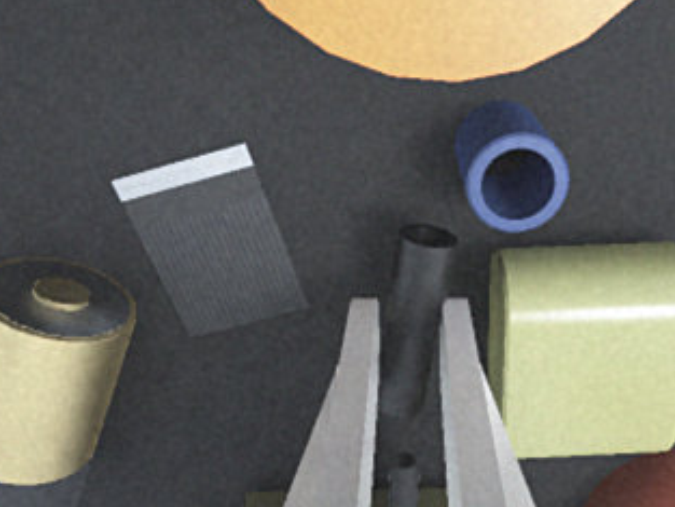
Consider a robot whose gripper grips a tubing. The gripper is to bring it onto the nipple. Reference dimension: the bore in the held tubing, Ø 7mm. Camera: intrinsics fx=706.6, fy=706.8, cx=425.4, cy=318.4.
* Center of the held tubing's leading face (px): (397, 402)
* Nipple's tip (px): (404, 460)
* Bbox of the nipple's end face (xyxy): [391, 452, 417, 469]
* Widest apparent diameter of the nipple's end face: 25 px
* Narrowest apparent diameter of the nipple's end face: 17 px
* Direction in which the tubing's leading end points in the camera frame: [-0.17, 0.86, 0.48]
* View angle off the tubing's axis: 54 degrees
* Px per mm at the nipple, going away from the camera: 3.3
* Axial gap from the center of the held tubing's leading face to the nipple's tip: 15 mm
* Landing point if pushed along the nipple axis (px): (397, 461)
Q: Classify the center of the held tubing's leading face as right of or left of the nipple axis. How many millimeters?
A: Left, 1 mm
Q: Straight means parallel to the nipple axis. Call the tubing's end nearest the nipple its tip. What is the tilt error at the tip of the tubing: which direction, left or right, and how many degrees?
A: Left, 8°
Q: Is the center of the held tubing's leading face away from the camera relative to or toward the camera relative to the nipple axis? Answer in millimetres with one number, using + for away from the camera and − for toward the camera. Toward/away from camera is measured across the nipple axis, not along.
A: 0
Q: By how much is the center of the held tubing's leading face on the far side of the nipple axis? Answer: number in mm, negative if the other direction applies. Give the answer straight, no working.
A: 0
